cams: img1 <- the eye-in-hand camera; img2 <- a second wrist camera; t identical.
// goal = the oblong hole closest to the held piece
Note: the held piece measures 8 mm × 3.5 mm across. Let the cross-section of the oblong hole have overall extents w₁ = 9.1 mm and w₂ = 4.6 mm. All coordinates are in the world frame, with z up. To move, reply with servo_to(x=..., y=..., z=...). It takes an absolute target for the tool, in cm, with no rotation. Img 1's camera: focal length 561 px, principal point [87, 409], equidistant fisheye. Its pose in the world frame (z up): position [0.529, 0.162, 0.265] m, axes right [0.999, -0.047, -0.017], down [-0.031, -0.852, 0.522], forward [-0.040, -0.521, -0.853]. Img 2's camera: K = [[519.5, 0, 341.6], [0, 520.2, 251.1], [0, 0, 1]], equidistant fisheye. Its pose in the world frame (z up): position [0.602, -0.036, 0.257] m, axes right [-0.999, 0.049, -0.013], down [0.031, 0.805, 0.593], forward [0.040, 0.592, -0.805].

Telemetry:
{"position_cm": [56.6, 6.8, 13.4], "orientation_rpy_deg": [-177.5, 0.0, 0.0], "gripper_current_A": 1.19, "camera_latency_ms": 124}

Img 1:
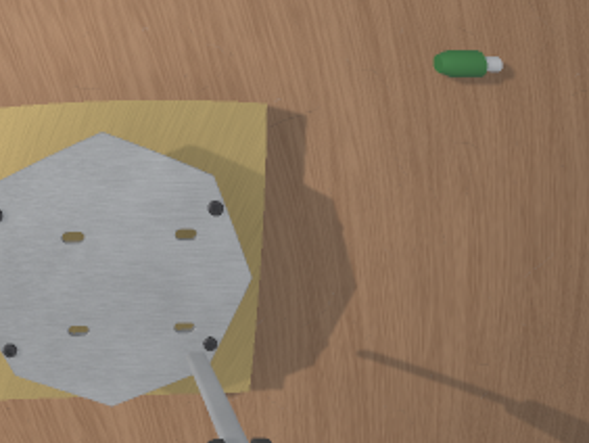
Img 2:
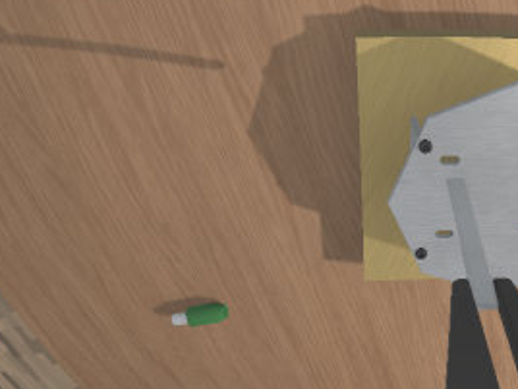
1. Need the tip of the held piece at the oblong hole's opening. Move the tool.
servo_to(x=56.5, y=7.0, z=11.1)
